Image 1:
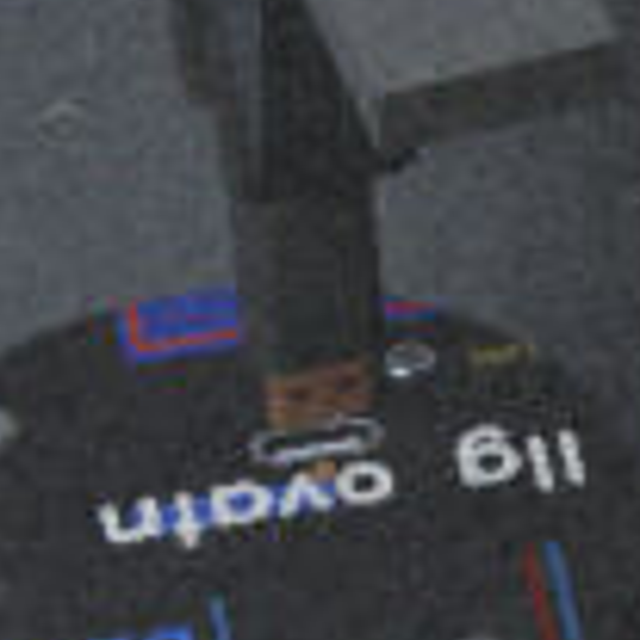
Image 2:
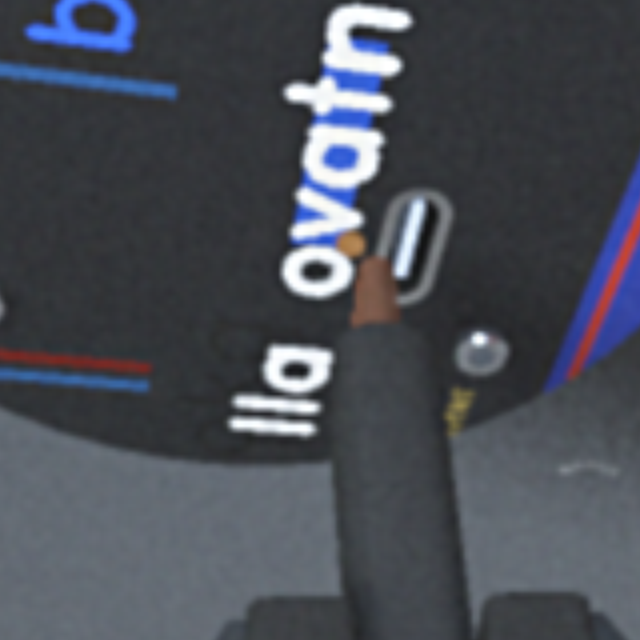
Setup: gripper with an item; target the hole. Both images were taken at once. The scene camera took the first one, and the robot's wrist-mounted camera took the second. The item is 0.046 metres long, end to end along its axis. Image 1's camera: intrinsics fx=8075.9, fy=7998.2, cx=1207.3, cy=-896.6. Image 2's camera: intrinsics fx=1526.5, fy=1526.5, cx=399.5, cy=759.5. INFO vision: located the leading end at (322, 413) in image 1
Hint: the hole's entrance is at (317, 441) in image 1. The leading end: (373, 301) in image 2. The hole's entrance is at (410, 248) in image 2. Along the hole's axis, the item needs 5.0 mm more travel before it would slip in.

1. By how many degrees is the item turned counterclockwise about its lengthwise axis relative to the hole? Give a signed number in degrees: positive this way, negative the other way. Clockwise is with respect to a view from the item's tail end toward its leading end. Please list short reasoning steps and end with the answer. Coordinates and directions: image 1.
Across its leading end, its midline runs from (271, 425) to (372, 400)
Matched to the hole, that would run from (270, 421) to (373, 404)
So it's rolled about 8° counterclockwise
Final answer: +8
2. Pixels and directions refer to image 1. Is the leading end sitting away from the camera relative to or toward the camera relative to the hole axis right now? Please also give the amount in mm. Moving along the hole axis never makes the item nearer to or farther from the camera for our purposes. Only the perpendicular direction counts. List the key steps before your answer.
Image 1: leading end at (322, 413), hole at (317, 441)
Image 2: leading end at (373, 301), hole at (410, 248)
Let g be the gap along the axis, d the offset away from image 1's camera, and s the offset to the right in image 1
s ≈ 0.6 mm
In image 1 it looks 2.1 mm out along the axis: 0.78 g + 0.63 d = 2.1
In image 2 it looks -2.9 mm across the axis (right is positive): 0.93 d - 0.36 s = -2.9
Solving: g = 5.0 mm, d = -2.9 mm
Final answer: toward, 2.9 mm
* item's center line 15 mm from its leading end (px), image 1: (307, 262)
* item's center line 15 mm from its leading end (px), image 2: (390, 473)
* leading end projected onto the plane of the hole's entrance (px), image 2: (368, 248)
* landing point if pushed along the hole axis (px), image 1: (326, 462)
